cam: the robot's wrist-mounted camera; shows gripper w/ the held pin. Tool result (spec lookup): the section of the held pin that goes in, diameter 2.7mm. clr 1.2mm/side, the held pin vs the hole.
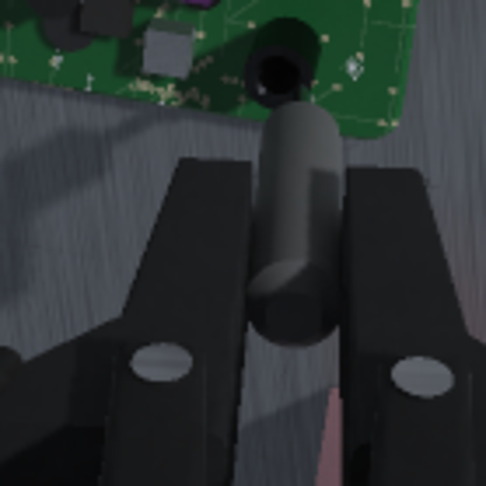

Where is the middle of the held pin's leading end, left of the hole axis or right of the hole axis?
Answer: Right
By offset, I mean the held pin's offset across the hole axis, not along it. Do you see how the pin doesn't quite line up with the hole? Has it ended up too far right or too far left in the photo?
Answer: It's ended up too far right.
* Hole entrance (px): [277, 78]
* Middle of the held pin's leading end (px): [302, 84]
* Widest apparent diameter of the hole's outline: 40 px
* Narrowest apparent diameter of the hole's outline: 36 px
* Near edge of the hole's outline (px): [283, 60]
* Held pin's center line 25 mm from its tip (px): [298, 181]
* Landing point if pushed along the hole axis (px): [303, 81]
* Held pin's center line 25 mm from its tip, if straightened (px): [276, 179]
